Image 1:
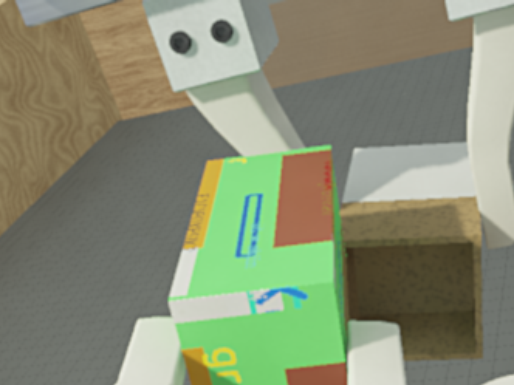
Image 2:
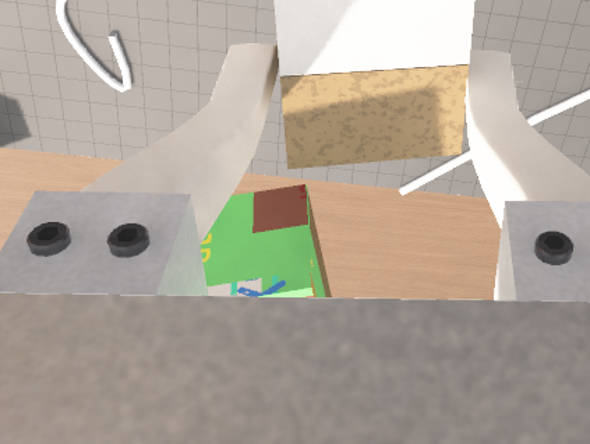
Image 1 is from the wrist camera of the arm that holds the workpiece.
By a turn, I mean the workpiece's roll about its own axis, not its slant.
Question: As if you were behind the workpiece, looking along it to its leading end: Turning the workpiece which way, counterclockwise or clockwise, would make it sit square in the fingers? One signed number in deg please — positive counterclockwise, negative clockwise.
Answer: -9
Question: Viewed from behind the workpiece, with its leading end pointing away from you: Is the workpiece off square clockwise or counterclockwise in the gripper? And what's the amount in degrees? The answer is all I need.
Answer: Counterclockwise, 9 degrees
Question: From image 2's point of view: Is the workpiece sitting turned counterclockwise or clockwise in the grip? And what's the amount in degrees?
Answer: Clockwise, 9 degrees
